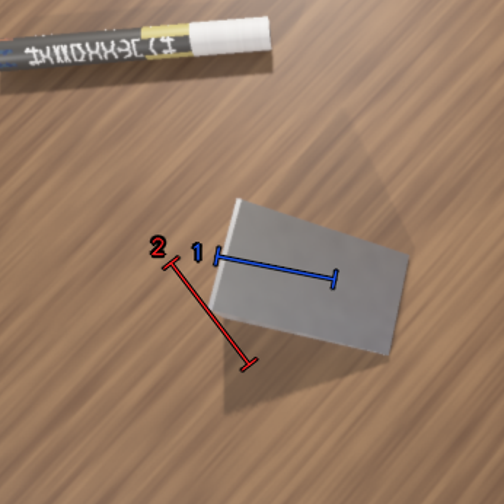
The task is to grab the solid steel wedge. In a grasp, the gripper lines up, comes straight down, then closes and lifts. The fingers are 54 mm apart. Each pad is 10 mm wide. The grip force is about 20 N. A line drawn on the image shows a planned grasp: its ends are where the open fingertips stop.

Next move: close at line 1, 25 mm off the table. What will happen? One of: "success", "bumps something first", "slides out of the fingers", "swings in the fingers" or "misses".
slides out of the fingers
